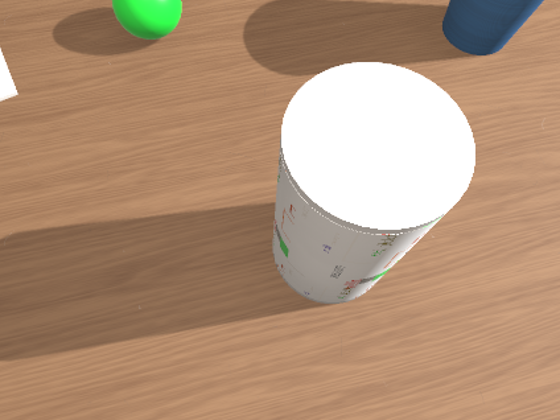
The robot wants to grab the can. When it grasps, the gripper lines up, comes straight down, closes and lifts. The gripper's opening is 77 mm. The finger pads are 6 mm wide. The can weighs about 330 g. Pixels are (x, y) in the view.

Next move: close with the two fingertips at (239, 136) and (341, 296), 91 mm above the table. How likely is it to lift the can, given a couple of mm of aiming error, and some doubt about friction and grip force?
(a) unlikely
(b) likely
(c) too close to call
a
